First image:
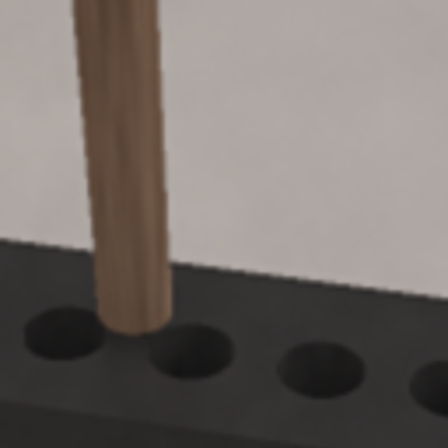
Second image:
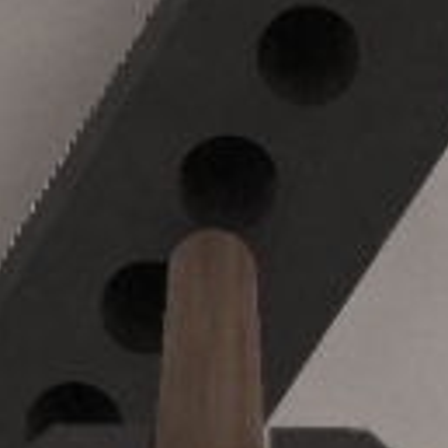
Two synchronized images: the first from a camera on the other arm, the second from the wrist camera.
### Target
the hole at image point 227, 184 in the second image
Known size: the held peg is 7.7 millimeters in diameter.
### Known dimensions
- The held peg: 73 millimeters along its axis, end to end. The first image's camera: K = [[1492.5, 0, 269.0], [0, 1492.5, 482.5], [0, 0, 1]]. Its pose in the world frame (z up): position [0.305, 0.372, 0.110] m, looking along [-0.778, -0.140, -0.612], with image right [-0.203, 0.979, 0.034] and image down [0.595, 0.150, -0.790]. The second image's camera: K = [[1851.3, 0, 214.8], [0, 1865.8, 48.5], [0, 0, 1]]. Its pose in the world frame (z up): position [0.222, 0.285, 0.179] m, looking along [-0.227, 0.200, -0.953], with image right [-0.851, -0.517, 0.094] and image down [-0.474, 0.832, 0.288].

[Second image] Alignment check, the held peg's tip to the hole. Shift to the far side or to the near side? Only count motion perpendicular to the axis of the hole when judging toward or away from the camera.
near side
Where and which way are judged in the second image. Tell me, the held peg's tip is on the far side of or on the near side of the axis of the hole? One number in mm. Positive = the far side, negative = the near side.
7
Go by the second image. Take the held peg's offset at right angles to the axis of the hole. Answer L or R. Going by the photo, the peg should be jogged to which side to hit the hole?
R
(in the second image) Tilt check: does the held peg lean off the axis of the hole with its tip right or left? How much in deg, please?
0°
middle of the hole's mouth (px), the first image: (65, 333)
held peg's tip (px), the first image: (135, 317)
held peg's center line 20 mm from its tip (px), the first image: (124, 149)
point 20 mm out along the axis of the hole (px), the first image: (47, 167)
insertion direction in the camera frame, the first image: [-0.01, 0.72, 0.70]
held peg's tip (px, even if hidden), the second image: (212, 267)
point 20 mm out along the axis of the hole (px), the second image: (228, 262)
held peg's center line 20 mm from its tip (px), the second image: (211, 357)
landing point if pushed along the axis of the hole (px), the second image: (212, 262)
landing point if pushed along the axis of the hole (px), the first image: (136, 327)
